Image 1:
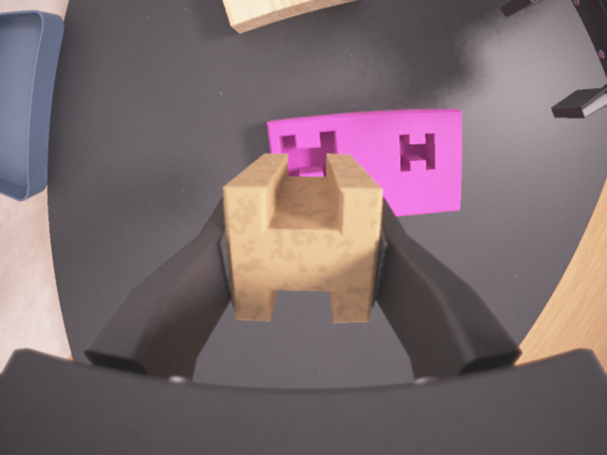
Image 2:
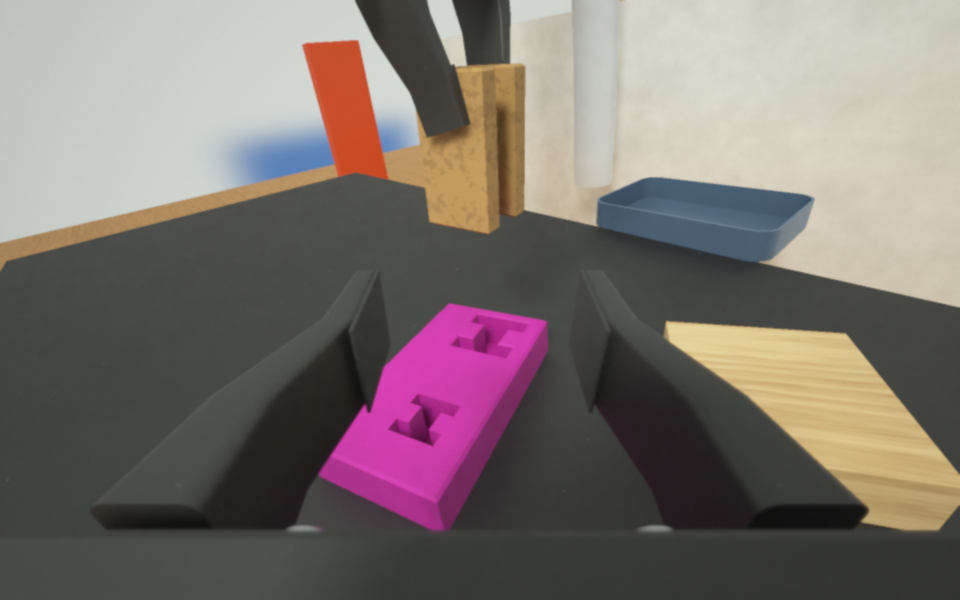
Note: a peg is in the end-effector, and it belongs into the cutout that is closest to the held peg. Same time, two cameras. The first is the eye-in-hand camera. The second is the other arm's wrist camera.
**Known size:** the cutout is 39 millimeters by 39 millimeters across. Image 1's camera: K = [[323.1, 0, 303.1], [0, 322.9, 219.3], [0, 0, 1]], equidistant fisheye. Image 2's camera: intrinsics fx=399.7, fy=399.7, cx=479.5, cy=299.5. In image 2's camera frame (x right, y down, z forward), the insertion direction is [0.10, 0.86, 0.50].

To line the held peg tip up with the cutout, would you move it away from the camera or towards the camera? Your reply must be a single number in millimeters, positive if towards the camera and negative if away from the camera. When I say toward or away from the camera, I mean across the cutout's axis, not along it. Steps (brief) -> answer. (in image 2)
Tip at (478, 217), cutout at (490, 333)
Gap along the axis ≈ 78.6 mm
Pushed straight in, it lands at (490, 332)
Its miss has a component of 1.0 px away from the camera
Scale that way ≈ 0.87 px/mm
Offset = 1.0 / 0.87 = 1.1 mm
Answer: 1.1
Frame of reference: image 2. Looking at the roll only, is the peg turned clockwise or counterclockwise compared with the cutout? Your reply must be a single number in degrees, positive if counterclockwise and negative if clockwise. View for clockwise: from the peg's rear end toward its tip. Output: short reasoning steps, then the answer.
Across its tip, its midline runs from (452, 213) to (505, 222)
Matched to the cutout, that would run from (450, 214) to (507, 221)
So it's rolled about 6° clockwise
Answer: -6
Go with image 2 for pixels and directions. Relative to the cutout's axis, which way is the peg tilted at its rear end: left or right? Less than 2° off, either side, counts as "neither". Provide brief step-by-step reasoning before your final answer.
Tip at (478, 217)
50 mm back along its center line: (472, 121)
If it were straight, that would be at (467, 121)
The difference has a component of 4.8 px right
At about 2.01 px/mm, that's 4.8 / 2.01 = 2.4 mm
Its rear end leans asin(2.4 / 50) = 3° that way, so its tip points left
Answer: right
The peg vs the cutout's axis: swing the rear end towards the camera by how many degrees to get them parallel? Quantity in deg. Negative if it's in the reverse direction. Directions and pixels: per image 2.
-2
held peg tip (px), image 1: (307, 194)
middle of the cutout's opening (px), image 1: (309, 160)
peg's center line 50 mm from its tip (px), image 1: (304, 231)
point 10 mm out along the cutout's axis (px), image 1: (309, 163)
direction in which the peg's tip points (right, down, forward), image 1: [0.03, -0.31, 0.95]
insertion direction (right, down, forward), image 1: [0.02, -0.36, 0.93]
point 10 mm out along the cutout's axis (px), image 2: (489, 320)
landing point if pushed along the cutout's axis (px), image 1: (308, 161)
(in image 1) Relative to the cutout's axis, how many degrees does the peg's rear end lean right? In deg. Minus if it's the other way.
0
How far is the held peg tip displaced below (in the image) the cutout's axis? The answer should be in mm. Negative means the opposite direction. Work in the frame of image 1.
0.7
